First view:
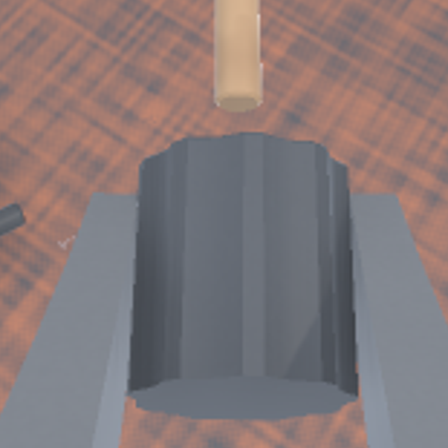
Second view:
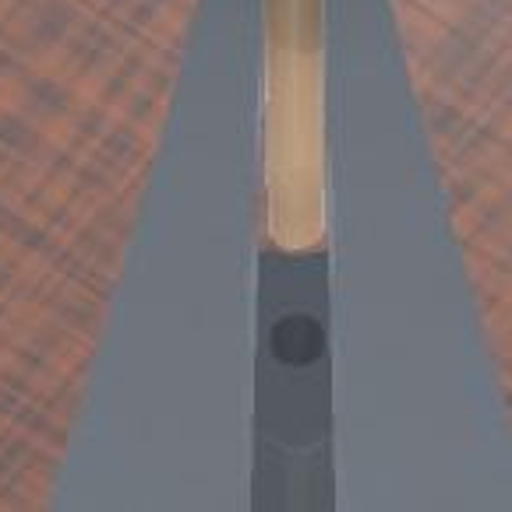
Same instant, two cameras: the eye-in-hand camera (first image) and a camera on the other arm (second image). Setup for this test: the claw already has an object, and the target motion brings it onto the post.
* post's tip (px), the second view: (296, 230)
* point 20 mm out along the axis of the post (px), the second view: (298, 383)
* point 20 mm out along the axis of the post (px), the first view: (241, 285)
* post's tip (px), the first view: (238, 103)

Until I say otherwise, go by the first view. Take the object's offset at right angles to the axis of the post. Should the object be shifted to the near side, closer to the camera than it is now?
No
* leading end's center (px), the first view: (243, 169)
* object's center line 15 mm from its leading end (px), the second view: (295, 449)
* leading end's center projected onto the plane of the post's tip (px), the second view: (296, 264)
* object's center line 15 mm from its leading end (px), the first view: (242, 318)
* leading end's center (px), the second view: (297, 339)
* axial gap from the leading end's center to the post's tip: 0.93 cm
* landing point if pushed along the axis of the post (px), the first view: (242, 88)

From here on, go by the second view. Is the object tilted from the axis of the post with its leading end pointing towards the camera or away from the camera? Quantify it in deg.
1 degree towards

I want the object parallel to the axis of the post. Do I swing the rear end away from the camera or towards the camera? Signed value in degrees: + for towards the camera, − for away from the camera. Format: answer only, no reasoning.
1
